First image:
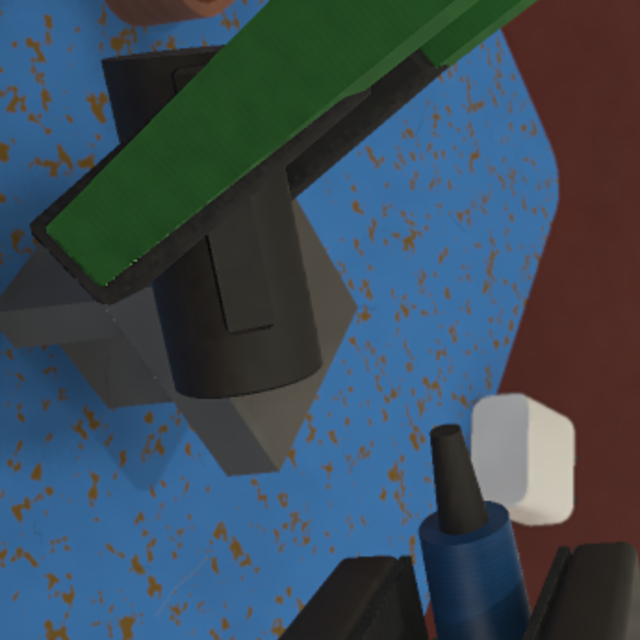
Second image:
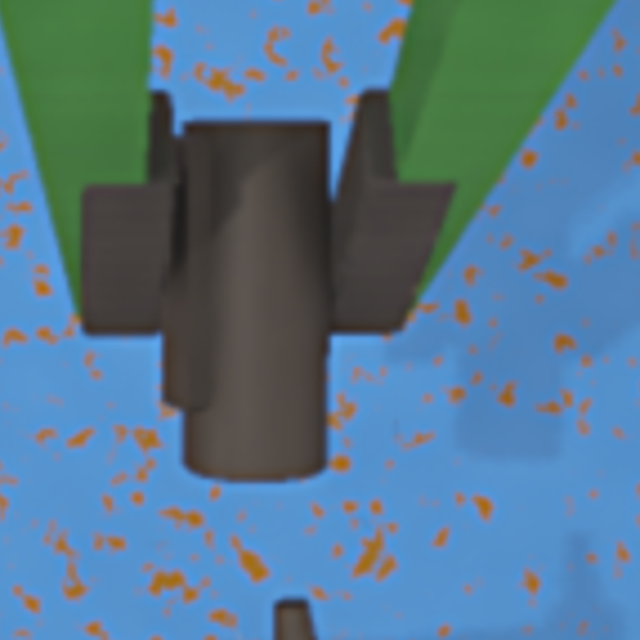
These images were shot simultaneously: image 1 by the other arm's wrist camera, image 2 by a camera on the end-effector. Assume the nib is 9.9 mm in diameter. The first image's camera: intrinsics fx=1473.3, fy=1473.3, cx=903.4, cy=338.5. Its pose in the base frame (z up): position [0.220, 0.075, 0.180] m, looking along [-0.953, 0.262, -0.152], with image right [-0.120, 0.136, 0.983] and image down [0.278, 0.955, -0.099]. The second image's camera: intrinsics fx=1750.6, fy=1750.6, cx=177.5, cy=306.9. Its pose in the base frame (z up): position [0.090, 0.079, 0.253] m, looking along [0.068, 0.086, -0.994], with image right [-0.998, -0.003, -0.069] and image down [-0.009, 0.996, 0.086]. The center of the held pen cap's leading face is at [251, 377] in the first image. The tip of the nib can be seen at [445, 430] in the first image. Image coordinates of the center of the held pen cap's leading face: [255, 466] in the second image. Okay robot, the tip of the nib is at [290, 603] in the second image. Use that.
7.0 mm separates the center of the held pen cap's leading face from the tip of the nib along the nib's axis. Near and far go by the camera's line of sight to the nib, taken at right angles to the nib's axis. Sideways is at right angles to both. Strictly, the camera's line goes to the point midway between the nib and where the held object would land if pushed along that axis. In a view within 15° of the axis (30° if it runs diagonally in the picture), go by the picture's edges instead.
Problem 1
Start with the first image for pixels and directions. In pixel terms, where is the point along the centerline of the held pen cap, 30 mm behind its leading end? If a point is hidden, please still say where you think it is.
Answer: [184, 63]
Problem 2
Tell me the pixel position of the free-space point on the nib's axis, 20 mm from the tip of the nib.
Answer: [406, 238]
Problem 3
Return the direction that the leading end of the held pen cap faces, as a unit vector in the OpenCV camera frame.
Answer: [0.08, 0.96, 0.27]
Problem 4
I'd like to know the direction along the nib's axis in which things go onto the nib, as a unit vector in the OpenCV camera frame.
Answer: [0.06, 0.92, 0.39]
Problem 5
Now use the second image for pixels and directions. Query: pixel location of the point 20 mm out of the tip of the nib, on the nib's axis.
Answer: [260, 364]
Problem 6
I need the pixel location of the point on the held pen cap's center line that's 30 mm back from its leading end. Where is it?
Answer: [256, 133]
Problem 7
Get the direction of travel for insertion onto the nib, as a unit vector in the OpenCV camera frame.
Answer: [0.13, 0.98, 0.17]
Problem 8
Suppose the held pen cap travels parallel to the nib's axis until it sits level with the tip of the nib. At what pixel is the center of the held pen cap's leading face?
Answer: [264, 540]
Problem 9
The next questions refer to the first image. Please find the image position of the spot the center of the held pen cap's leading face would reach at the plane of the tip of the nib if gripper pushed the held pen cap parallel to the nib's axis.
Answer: [267, 442]
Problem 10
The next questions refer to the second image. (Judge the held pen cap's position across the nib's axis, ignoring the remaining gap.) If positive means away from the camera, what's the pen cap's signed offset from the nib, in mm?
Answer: +17.4 mm
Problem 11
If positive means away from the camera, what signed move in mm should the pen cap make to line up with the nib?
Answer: -17.4 mm
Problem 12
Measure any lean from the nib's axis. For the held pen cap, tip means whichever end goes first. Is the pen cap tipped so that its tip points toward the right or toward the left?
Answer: Its tip points toward the left.
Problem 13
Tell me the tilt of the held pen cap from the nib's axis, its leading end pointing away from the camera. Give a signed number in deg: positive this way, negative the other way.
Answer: -1.6
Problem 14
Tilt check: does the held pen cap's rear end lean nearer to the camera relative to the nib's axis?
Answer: No
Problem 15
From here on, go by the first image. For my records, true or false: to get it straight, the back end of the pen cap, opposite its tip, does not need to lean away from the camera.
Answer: True
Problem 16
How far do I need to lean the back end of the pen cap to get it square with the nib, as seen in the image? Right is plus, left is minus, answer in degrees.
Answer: -1.9°
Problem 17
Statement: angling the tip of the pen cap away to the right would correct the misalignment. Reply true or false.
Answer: true
